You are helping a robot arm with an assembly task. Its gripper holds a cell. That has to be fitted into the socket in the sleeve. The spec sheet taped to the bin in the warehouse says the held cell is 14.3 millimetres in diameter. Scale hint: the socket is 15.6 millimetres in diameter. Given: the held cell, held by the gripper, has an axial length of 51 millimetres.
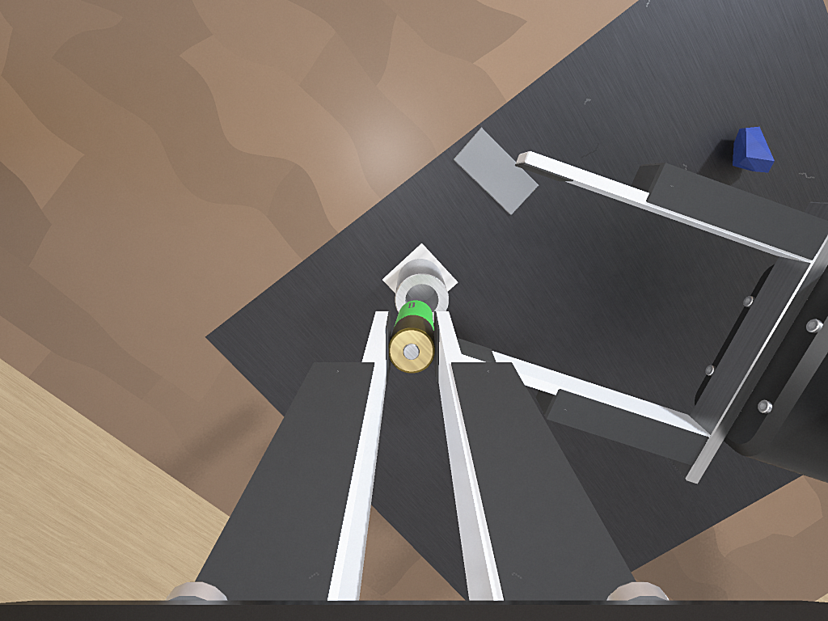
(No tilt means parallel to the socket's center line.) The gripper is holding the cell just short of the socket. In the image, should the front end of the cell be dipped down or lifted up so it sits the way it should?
up

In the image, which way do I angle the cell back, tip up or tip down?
Tip up

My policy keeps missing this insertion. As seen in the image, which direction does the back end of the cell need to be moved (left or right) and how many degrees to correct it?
Right, 2 degrees

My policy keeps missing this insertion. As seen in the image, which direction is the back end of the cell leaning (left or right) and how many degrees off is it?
Left, 2 degrees

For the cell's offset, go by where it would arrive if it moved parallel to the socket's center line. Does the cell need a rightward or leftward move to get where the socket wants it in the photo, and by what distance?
Rightward, 3 mm

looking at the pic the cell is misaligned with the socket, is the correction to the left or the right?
to the right

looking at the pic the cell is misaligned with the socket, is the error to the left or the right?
to the left
